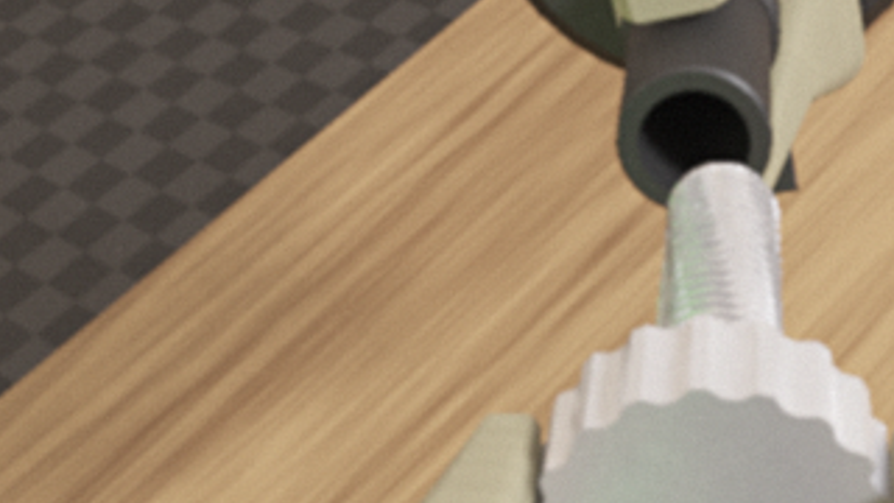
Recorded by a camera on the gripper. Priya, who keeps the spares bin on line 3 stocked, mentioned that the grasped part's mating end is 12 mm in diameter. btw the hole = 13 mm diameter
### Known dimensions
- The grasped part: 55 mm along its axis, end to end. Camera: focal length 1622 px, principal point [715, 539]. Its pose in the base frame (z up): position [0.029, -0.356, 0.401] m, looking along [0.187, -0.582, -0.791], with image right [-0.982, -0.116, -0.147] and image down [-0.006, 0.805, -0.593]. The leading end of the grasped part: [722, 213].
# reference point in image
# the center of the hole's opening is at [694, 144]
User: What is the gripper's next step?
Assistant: Shift the grasped part 3.4 mm to the left. Then slide it straight in.
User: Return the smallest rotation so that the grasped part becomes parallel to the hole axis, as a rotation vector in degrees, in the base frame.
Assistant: [0, 0, 0]
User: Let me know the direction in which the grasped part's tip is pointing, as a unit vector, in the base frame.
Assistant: [0.13, -0.96, -0.25]
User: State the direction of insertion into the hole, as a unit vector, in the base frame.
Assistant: [0.14, -0.96, -0.26]
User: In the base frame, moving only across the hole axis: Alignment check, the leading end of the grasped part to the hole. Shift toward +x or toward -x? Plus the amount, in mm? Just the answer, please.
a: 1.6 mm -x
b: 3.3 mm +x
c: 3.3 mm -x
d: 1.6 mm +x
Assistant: b
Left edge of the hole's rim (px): [637, 141]
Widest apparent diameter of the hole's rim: 115 px
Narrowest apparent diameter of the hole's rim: 107 px
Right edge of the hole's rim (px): [751, 146]
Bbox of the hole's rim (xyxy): [637, 89, 751, 196]
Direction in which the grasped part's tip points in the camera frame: [0.02, -0.62, 0.78]
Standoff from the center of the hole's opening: 17.0 mm
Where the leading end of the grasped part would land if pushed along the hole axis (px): [724, 145]
